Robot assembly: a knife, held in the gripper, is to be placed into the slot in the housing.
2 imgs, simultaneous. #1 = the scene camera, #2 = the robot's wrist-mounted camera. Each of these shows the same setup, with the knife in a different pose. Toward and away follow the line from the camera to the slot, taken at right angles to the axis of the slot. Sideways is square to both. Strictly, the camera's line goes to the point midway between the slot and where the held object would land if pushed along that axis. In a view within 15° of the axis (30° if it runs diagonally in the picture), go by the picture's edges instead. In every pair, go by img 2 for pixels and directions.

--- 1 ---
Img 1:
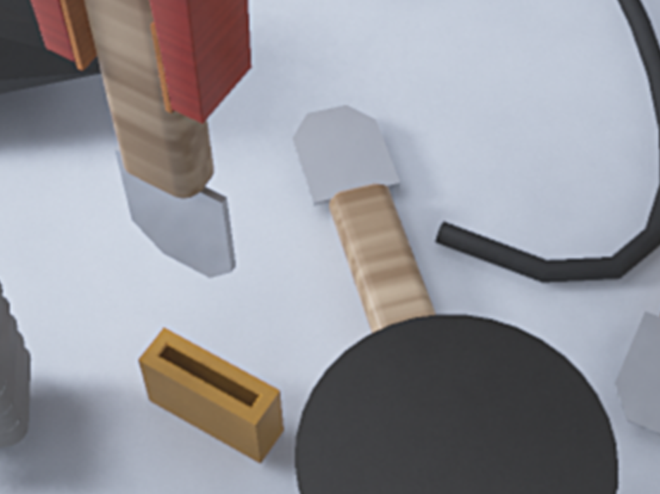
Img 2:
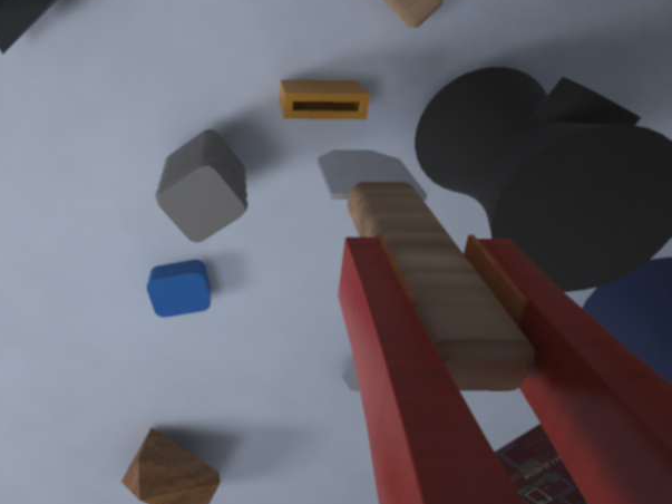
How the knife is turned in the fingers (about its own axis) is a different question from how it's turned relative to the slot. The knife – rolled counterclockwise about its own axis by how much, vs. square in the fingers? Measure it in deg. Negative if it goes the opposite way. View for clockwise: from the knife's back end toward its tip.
0
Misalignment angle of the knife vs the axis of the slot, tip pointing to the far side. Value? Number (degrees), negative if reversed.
0
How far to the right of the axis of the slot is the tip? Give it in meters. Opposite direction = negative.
0.0000
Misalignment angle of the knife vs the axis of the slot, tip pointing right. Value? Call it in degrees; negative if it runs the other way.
0
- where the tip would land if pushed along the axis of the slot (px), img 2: (326, 106)

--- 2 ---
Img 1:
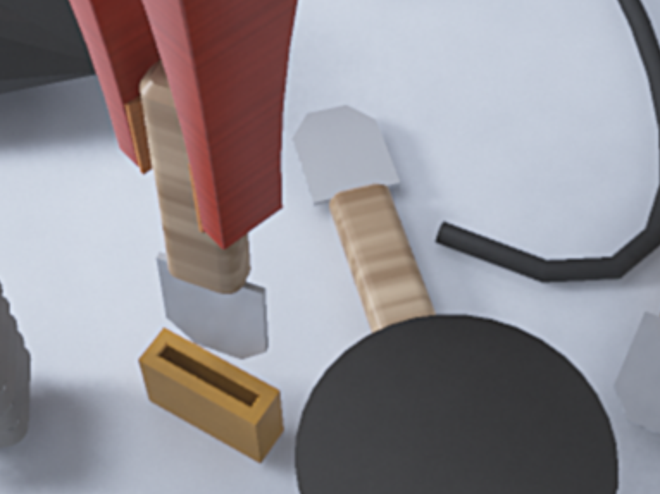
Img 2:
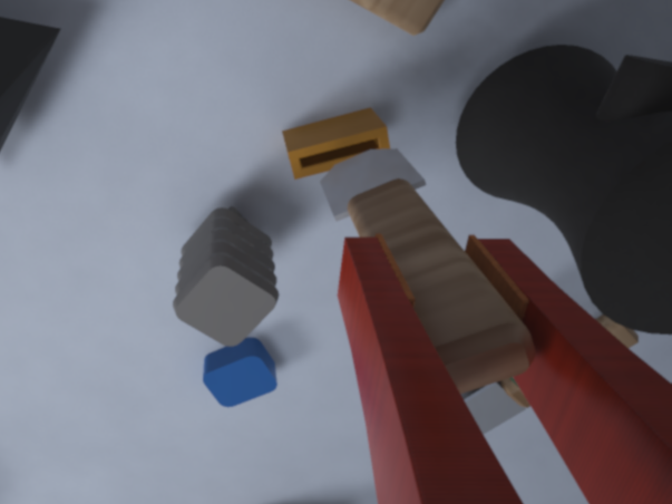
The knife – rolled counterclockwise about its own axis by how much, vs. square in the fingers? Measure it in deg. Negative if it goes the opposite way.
26
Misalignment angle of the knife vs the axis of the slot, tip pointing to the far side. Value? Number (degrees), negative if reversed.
2
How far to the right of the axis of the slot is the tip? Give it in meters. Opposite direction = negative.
0.0031
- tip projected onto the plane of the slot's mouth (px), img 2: (346, 145)

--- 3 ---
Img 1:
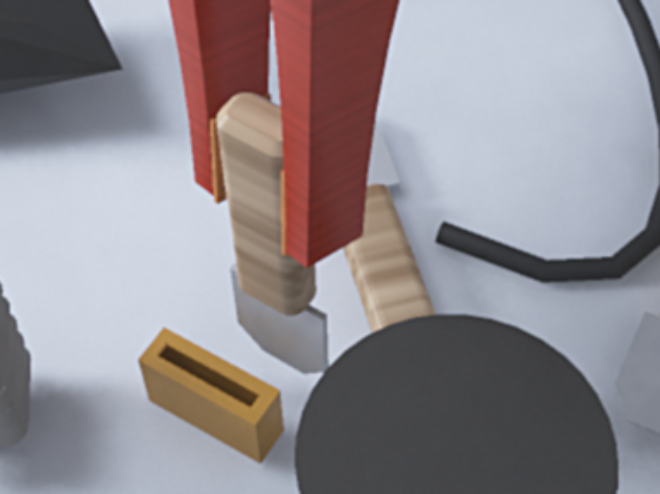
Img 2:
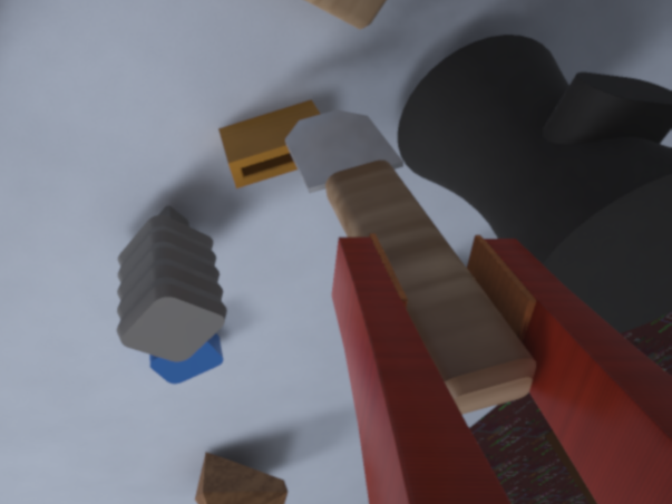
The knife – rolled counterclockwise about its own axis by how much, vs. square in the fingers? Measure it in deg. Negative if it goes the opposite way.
14
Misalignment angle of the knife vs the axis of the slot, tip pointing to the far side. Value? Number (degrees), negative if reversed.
0
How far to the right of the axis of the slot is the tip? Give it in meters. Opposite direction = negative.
0.0158
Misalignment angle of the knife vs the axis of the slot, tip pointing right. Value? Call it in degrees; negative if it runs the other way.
0
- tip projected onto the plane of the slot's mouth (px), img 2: (318, 116)

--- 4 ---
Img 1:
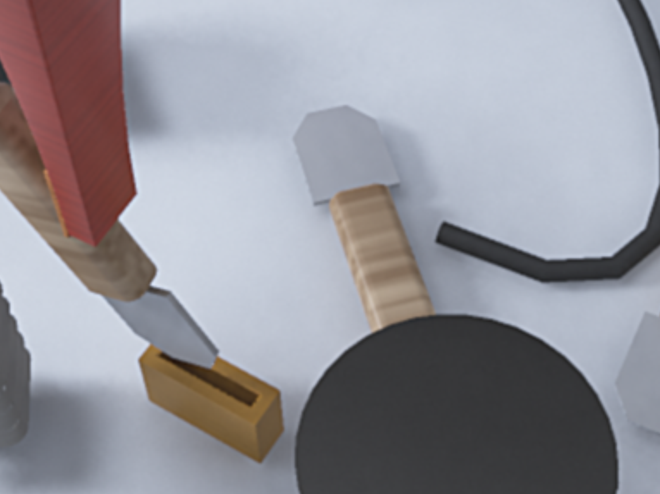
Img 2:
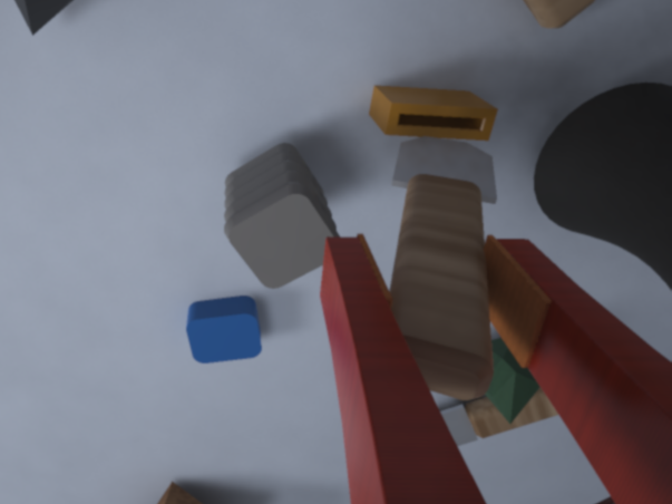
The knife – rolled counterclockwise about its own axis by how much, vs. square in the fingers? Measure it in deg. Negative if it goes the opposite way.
1
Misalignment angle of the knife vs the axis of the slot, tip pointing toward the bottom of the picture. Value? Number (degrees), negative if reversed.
-5
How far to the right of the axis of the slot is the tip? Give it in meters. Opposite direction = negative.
-0.0017
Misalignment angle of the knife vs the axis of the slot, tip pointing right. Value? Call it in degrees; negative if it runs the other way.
21
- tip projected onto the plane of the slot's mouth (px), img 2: (434, 130)

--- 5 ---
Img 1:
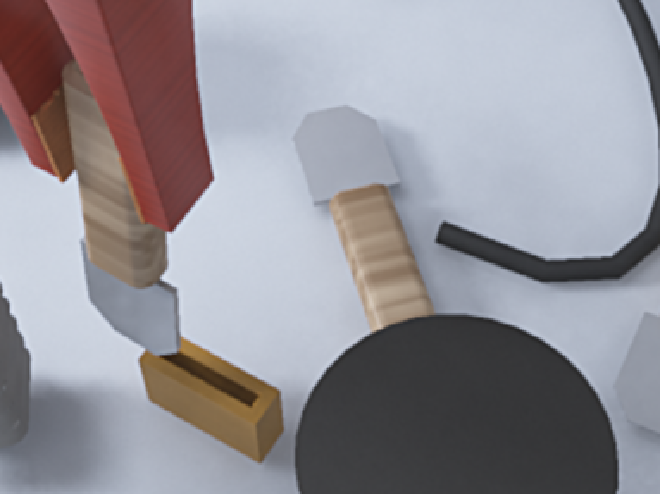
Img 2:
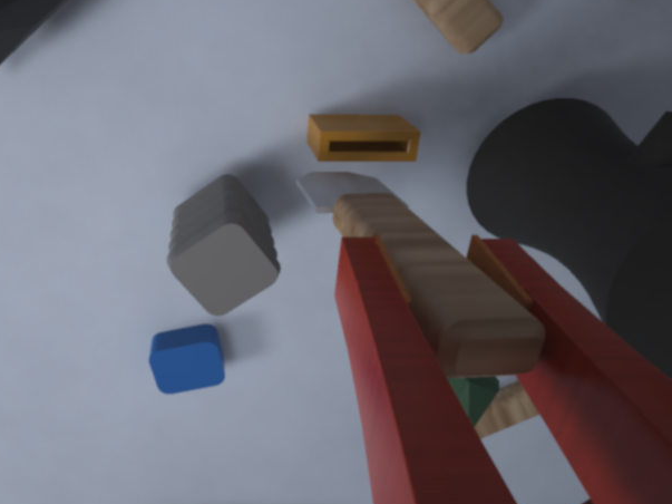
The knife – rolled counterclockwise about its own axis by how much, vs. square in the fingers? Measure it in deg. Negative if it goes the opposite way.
-1
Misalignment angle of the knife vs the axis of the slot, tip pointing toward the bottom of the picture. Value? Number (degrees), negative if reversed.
4
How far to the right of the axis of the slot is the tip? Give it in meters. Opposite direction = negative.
-0.0154
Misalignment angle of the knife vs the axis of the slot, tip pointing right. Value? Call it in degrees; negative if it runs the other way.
-3
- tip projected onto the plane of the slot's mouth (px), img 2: (322, 162)
